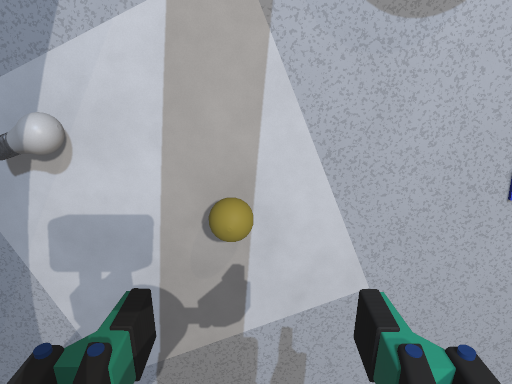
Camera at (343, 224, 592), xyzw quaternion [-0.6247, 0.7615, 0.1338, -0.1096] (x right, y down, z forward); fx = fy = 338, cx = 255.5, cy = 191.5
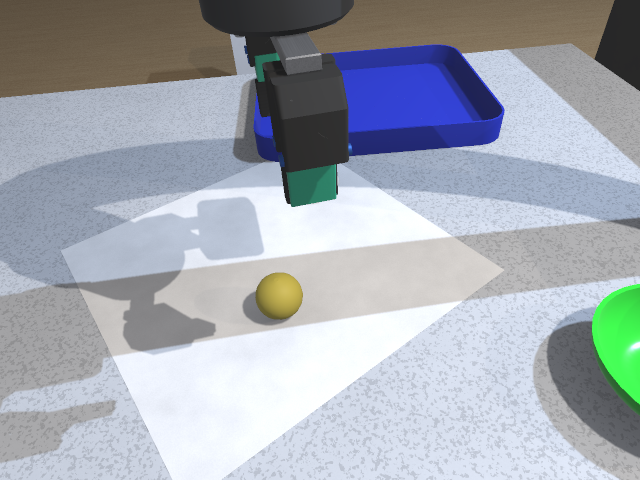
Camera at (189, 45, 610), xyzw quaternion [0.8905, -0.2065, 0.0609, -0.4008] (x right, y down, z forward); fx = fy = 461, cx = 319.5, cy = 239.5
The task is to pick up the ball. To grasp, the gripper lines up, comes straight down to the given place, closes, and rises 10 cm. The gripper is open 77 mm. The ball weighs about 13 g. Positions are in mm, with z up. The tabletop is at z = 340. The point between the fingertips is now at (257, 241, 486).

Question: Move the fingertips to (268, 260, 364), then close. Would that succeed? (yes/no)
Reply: no

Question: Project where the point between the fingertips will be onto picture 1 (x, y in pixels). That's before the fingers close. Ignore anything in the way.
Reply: (226, 189)

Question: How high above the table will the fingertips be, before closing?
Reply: 24 mm

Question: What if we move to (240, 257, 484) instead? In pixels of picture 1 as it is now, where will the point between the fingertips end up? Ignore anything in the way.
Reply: (225, 349)

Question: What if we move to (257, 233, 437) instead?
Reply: (270, 246)
